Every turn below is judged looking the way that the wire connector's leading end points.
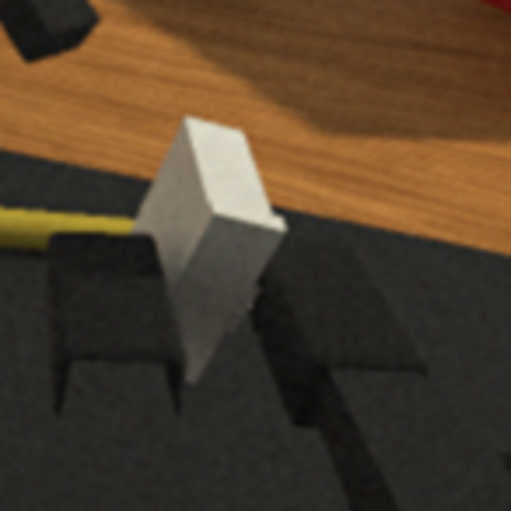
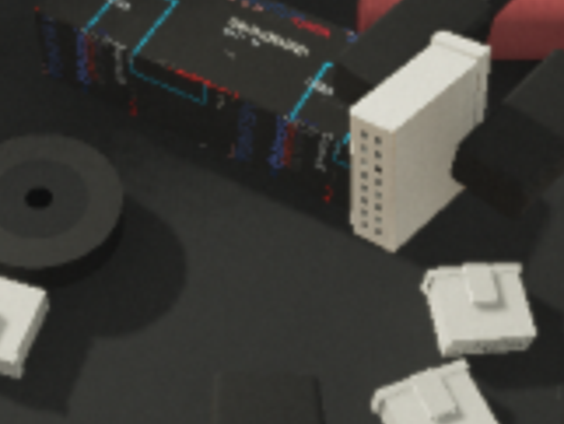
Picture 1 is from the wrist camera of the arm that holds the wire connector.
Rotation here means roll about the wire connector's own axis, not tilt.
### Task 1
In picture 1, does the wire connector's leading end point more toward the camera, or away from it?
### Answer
Away
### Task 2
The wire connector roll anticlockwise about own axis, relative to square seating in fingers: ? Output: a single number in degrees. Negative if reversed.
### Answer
-15
